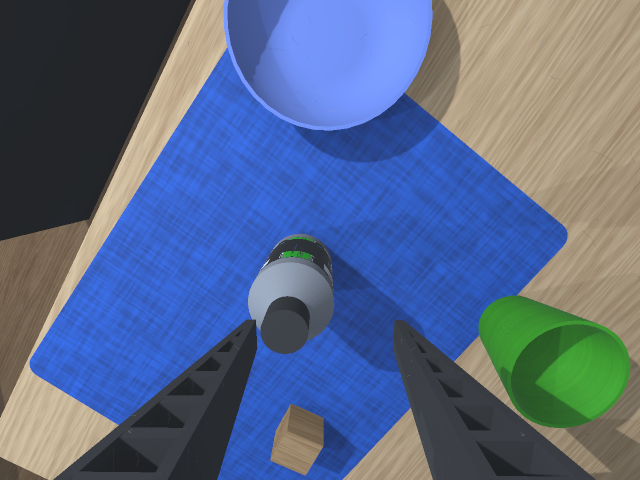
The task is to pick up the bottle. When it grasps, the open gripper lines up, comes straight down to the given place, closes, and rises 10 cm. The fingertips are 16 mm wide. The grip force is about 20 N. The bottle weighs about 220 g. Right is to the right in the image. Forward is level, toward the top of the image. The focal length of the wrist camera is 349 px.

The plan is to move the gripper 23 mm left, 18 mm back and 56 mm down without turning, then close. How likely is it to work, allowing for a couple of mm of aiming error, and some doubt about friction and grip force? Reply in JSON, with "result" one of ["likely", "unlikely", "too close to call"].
{"result": "likely"}
